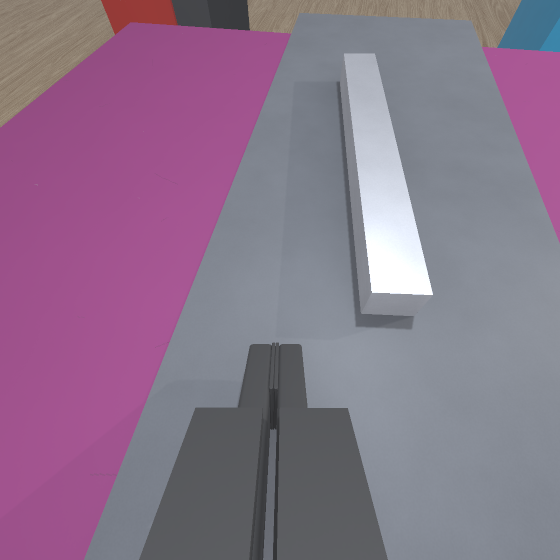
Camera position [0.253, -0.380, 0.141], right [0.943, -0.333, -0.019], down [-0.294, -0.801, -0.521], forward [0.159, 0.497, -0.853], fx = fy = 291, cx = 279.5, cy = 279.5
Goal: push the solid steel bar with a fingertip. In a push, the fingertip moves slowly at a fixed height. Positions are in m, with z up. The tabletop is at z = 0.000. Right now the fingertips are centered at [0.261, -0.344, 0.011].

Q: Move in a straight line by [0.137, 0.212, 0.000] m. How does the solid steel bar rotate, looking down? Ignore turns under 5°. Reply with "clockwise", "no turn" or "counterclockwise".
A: no turn
